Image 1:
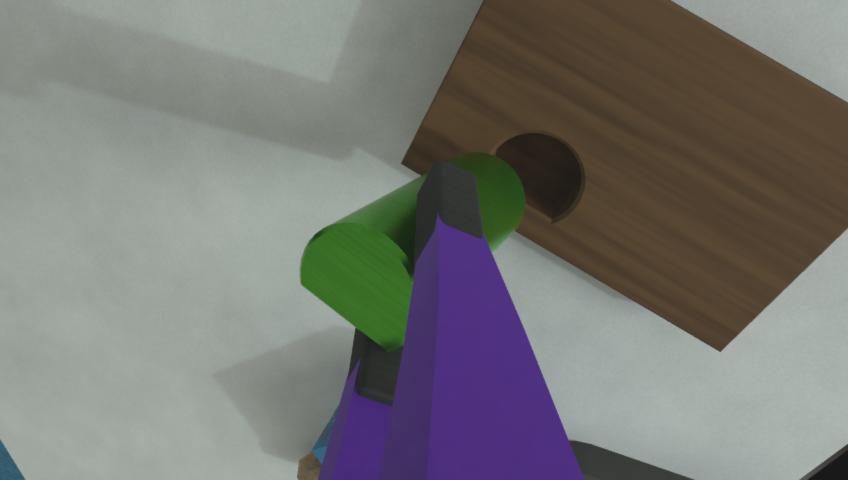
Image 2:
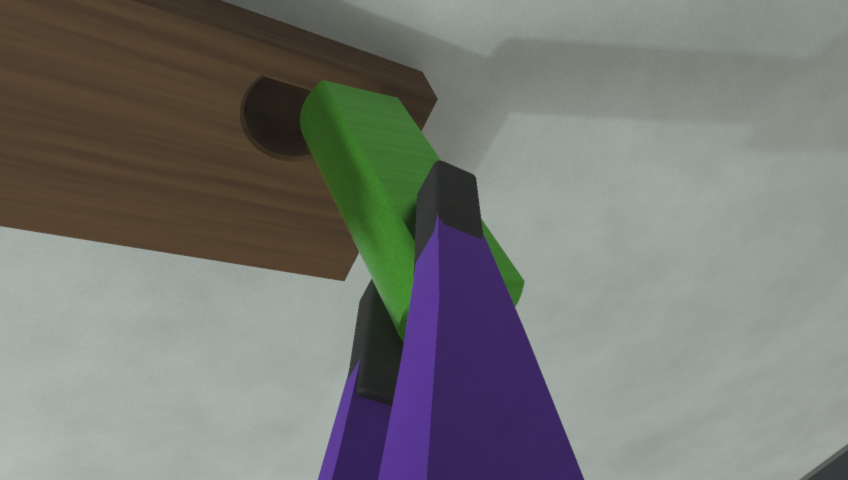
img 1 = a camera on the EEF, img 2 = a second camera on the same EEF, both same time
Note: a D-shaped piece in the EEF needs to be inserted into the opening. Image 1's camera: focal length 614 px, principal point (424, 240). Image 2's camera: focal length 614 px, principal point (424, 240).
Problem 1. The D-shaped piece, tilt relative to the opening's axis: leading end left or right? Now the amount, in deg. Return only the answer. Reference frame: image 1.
right, 10 degrees
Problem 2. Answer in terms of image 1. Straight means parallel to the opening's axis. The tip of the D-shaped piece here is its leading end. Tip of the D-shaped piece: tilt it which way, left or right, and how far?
10° to the left
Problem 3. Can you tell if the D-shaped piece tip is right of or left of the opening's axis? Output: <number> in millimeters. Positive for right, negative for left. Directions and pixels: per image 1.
-10.1
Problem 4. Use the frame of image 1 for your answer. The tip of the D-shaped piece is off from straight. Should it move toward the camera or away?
toward
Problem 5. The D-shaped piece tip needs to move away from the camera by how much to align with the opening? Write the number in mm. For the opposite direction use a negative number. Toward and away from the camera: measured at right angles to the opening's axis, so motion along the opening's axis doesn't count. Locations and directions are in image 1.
-6.9
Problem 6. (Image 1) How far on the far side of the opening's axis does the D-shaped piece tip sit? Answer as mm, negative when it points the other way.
6.9
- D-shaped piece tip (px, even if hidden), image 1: (480, 198)
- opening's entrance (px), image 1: (532, 180)
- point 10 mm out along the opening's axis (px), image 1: (527, 194)
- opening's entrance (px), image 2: (296, 116)
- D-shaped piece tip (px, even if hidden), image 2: (349, 112)
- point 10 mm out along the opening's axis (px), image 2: (300, 138)
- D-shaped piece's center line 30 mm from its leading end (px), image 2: (398, 196)
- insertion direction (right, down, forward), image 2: [-0.25, -0.65, 0.72]
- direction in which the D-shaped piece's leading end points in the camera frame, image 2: [-0.40, -0.68, 0.62]
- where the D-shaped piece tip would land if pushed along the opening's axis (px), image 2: (344, 97)
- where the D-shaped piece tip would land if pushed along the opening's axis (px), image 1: (485, 187)
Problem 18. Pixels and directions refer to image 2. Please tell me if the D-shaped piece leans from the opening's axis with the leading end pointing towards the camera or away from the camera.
towards
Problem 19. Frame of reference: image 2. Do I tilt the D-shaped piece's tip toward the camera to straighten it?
No.
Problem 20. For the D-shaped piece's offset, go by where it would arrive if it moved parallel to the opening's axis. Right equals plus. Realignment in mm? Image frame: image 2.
-12.1 mm
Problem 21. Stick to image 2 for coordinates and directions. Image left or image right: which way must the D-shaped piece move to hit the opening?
Image left
